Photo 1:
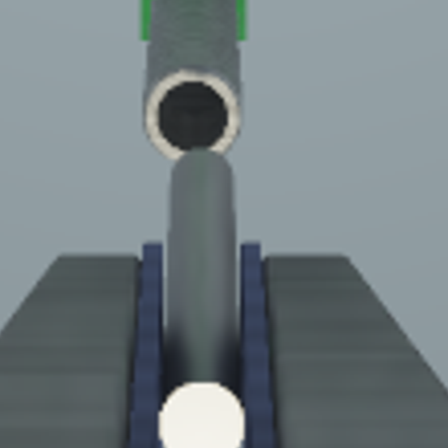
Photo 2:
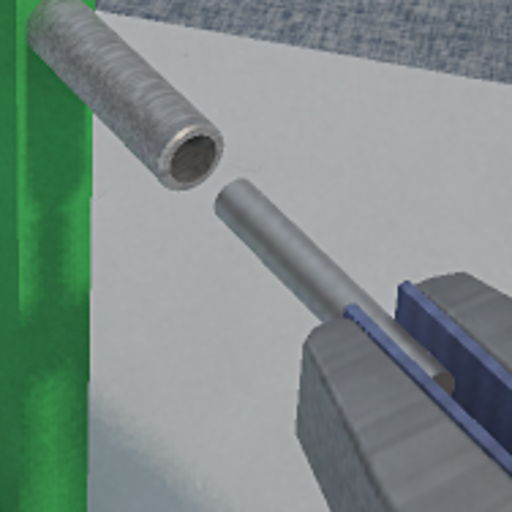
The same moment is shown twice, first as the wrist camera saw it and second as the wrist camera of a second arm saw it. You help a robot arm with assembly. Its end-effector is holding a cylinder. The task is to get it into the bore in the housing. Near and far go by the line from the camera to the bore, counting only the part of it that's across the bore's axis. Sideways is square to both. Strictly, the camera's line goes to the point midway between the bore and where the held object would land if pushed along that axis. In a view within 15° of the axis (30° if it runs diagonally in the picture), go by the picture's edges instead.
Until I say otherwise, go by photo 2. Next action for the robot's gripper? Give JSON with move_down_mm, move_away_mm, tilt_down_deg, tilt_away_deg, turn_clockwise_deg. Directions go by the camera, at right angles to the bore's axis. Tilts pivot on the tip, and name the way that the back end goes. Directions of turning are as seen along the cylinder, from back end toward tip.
{"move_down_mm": 0.0, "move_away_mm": 1.4, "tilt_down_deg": 0, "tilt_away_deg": 0, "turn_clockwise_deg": 0}

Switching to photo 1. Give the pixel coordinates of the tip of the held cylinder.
(202, 179)

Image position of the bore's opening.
(192, 116)

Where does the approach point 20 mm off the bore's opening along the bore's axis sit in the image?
(190, 229)

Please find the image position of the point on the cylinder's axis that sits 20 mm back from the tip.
(202, 313)

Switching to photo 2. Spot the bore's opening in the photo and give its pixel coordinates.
(193, 159)

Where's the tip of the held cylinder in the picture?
(234, 199)

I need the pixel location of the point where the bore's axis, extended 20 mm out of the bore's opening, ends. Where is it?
(298, 263)

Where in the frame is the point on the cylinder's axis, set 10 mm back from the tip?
(288, 253)

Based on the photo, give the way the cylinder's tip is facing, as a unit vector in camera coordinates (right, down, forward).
[-0.54, -0.38, 0.75]

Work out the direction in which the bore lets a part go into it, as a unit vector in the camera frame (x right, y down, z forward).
[-0.54, -0.38, 0.75]

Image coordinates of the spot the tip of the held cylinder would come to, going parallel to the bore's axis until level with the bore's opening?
(187, 153)

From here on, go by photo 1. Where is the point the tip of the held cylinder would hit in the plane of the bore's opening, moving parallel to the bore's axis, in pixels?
(202, 130)
